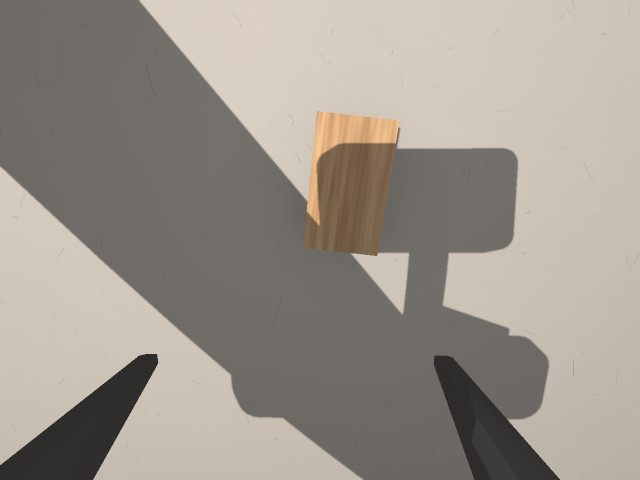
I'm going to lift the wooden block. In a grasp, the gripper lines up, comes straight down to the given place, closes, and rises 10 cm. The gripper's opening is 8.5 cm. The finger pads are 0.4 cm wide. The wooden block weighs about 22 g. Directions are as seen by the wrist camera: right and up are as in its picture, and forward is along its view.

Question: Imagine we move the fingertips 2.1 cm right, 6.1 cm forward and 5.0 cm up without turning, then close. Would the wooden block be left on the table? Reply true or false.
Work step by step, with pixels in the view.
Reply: Open fingertips: (258, 211) and (440, 211)
Their height above the table: 0.5 cm
Way in: clear.
The fingers overlap it by 1.3 cm from their tips.
Width at the pads: 3.3 cm
Once gripped, the pads press on it about 5° from head-on.
Weight: about 22 g
Center of mass: (347, 184), 1.3 cm horizontally from the middle of where it's gripped
The pads can hold that.
Answer: false

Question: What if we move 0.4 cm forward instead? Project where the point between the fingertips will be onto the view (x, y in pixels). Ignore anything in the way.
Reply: (295, 355)

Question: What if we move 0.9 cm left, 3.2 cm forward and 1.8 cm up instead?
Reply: (276, 286)

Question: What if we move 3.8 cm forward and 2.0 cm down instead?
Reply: (301, 379)

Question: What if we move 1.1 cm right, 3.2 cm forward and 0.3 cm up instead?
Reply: (327, 327)

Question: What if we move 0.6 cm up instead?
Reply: (295, 338)

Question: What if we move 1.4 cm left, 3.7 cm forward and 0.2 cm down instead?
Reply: (266, 334)
